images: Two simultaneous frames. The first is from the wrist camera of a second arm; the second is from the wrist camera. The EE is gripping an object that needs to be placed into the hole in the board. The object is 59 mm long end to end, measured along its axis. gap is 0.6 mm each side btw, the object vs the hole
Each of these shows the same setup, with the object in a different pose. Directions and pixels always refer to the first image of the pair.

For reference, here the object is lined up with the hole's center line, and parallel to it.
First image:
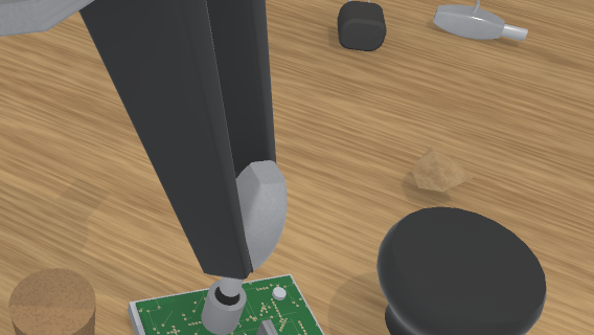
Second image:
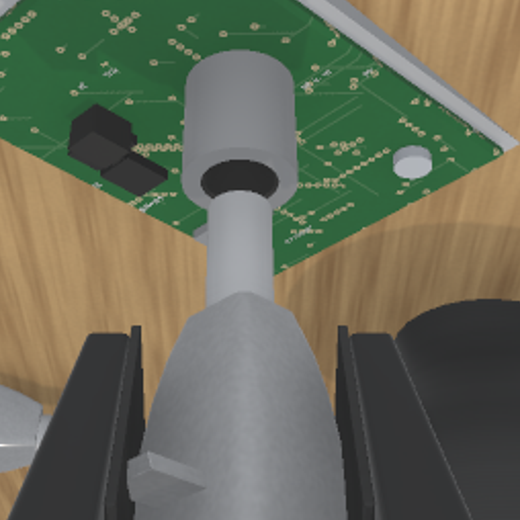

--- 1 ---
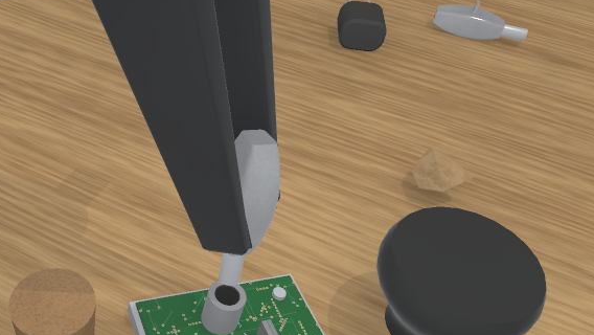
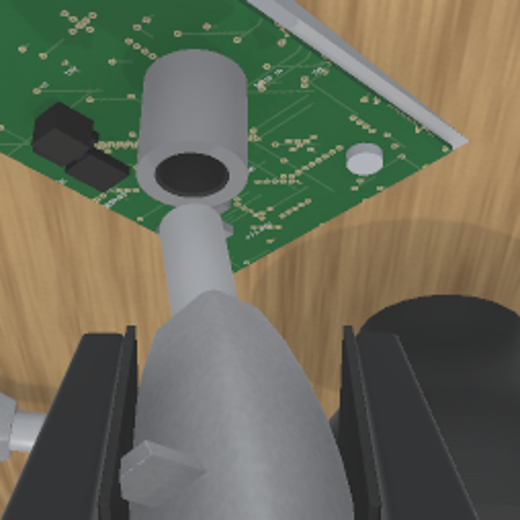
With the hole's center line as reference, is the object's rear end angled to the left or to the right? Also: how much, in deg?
5° left
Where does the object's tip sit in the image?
(228, 279)
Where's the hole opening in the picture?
(227, 294)
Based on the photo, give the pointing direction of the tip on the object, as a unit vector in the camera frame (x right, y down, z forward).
[-0.11, 0.83, 0.55]

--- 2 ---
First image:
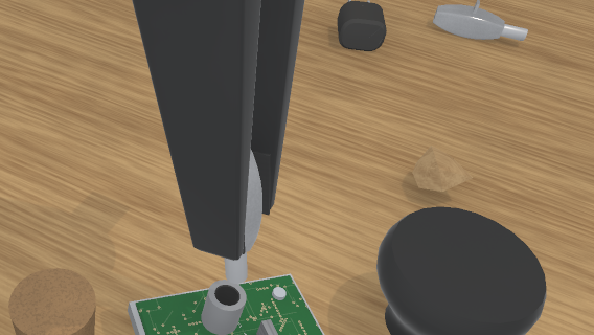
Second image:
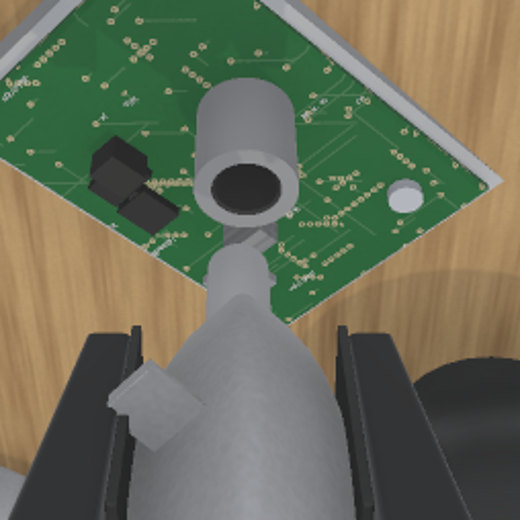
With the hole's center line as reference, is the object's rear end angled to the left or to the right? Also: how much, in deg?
16° left
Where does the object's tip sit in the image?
(236, 276)
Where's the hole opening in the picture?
(227, 294)
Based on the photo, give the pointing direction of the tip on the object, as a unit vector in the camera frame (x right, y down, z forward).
[0.11, 0.79, 0.60]

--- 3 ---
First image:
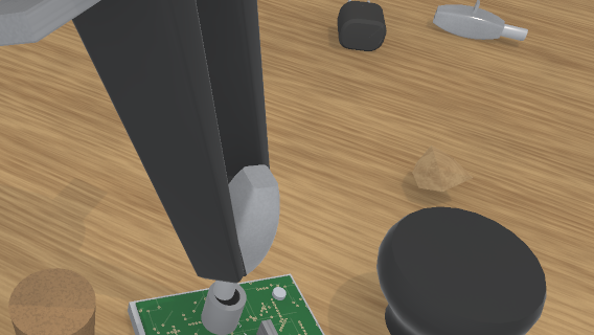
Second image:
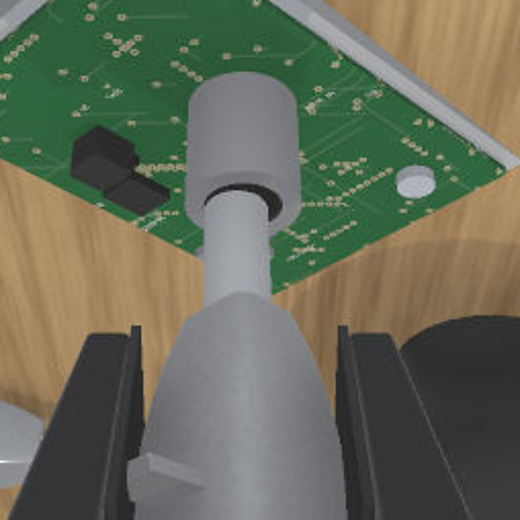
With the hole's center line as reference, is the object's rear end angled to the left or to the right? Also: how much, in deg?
0°
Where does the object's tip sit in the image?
(223, 292)
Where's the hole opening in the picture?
(227, 294)
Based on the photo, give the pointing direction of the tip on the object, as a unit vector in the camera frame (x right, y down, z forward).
[-0.13, 0.70, 0.70]
